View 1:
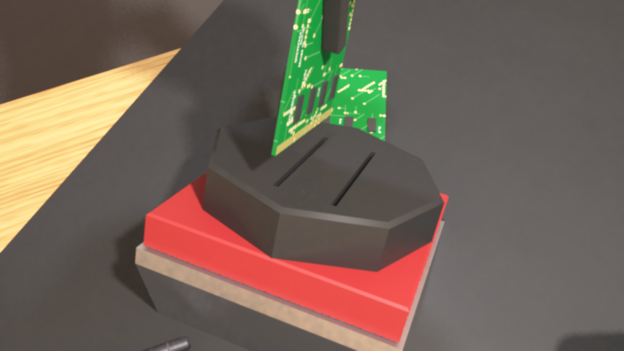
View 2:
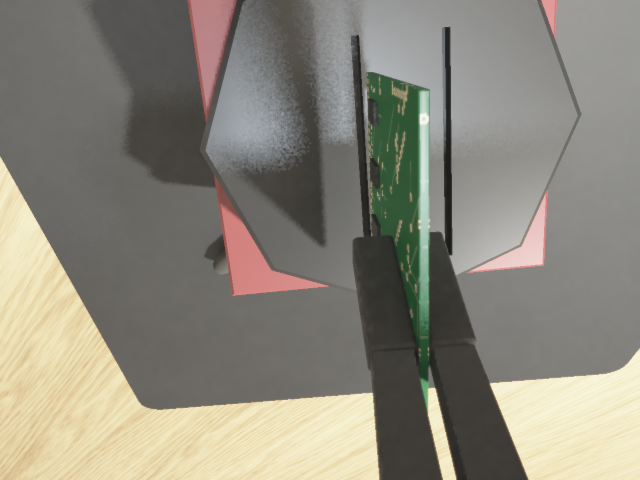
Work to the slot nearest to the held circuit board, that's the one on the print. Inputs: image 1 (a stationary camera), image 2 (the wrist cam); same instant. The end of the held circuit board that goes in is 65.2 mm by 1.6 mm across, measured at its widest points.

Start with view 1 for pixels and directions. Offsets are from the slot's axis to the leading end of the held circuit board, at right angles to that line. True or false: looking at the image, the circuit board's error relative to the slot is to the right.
False

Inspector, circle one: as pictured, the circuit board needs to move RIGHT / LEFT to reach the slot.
Right

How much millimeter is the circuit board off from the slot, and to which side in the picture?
2 mm to the left

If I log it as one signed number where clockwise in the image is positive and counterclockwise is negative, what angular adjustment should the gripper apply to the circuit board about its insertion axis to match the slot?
-2°

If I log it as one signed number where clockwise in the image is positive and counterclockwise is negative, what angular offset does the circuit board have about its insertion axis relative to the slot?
2°

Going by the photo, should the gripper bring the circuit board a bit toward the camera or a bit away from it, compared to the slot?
A bit away from the camera, 8 mm.

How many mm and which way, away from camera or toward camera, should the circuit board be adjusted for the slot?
8 mm away from the camera.

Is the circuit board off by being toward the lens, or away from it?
Toward the lens, 8 mm.
